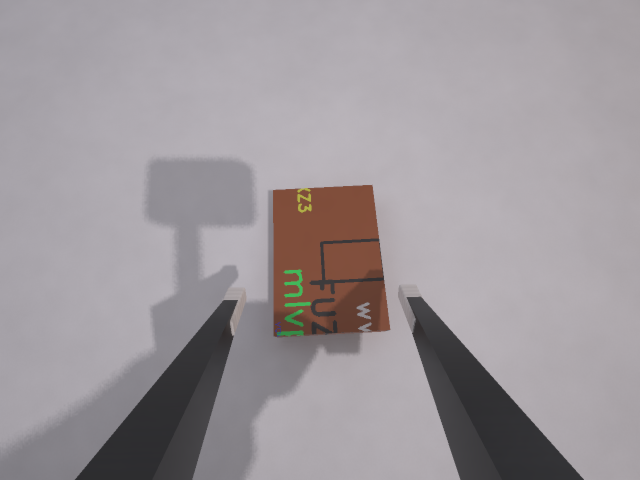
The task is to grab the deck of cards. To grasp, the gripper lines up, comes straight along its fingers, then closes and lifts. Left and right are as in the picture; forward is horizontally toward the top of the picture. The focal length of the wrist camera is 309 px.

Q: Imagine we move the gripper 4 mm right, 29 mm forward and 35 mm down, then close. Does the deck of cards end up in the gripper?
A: Yes
